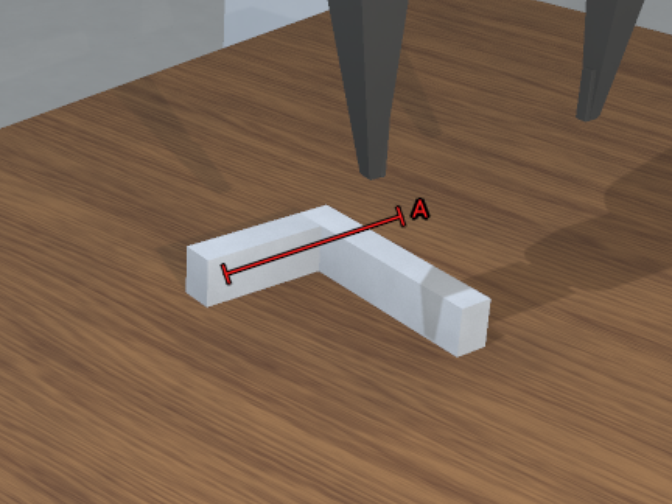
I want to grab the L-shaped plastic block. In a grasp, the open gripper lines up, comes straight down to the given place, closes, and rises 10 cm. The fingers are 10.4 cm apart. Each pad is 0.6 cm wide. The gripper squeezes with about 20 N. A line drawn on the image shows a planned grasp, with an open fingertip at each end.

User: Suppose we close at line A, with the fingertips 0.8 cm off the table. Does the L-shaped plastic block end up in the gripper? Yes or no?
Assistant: No
